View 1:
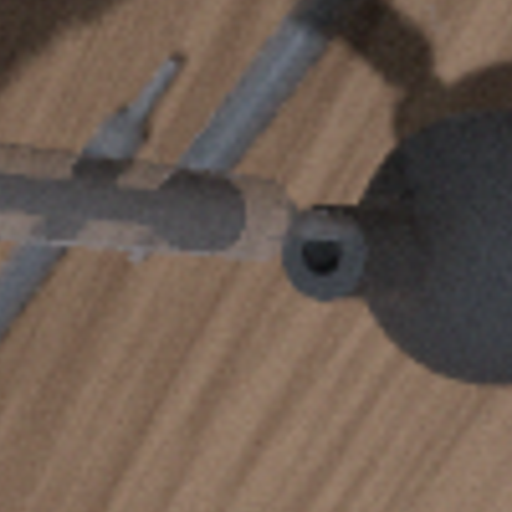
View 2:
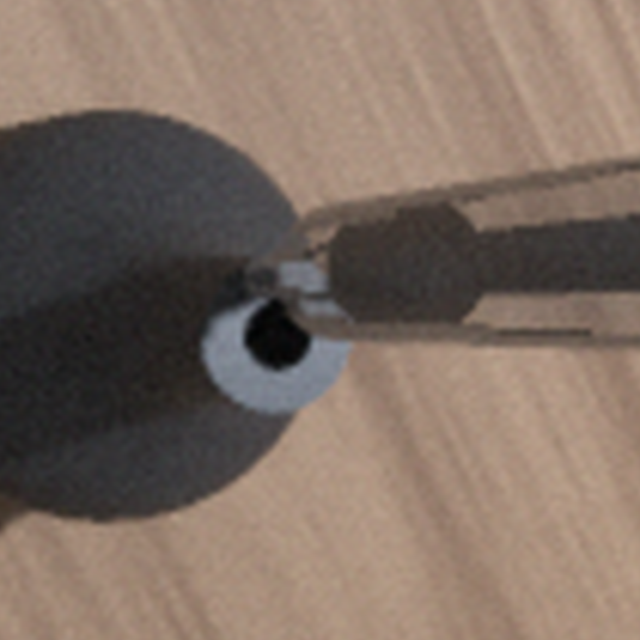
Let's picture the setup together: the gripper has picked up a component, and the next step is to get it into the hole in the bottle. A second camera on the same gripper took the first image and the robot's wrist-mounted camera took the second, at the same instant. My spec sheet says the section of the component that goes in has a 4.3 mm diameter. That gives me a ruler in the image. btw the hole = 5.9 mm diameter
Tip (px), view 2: (264, 277)
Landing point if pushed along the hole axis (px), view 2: (263, 277)
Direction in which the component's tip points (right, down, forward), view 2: [-0.53, 0.04, 0.85]
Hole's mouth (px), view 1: (321, 253)
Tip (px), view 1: (344, 227)
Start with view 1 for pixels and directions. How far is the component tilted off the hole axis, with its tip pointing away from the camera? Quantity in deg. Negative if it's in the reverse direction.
1
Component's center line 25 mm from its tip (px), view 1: (227, 215)
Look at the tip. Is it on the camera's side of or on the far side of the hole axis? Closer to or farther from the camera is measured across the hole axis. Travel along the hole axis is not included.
Camera's side
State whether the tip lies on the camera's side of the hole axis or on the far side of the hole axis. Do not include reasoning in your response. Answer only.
Camera's side
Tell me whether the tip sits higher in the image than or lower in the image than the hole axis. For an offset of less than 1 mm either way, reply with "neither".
Higher
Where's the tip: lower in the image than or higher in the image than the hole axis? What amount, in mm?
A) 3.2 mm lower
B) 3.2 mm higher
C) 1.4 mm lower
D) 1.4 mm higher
B
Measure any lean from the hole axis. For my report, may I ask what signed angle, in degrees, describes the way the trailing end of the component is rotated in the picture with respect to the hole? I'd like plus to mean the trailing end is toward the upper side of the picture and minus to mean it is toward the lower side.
+4°
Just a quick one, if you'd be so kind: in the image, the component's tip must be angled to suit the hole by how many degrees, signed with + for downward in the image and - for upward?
-4°
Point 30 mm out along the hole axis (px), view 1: (176, 258)
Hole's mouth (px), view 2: (278, 334)
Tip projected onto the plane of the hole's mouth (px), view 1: (345, 227)
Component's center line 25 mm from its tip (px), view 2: (376, 270)
